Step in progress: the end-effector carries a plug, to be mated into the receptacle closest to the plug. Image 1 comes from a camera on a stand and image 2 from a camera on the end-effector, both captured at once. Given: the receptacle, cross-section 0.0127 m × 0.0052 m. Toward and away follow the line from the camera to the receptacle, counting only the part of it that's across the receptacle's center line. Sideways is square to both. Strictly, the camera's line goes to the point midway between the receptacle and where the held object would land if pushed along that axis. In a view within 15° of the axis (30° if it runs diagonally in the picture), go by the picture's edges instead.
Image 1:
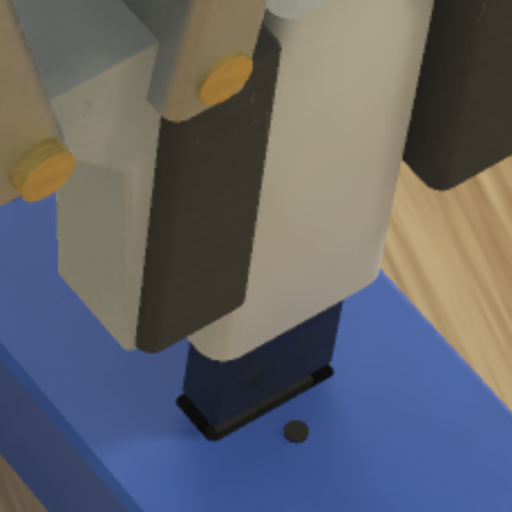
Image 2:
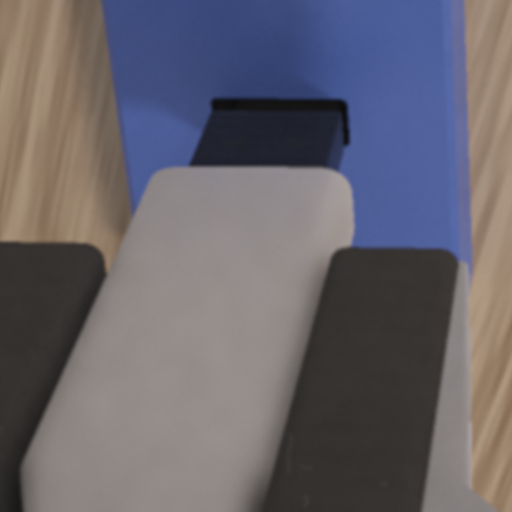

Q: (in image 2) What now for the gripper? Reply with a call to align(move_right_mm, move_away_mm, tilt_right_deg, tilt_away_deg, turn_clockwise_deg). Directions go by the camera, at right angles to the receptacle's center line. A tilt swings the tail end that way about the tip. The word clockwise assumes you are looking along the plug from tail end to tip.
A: align(0.0, 0.0, 0, 0, 0)
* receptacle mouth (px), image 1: (255, 386)
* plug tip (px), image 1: (256, 376)
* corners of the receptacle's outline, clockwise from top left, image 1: (172, 399), (298, 329), (337, 373), (211, 444)
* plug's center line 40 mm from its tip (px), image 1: (309, 70)
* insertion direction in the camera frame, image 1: [0.04, 0.59, 0.81]
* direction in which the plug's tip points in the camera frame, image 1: [0.03, 0.59, 0.81]
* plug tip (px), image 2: (277, 131)
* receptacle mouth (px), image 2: (280, 122)
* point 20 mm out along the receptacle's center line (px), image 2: (236, 248)
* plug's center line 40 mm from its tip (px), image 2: (177, 429)
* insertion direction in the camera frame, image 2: [0.01, -0.45, 0.89]
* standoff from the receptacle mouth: 1 mm
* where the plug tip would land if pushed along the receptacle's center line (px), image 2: (280, 122)
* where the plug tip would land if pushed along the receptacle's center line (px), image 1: (255, 386)
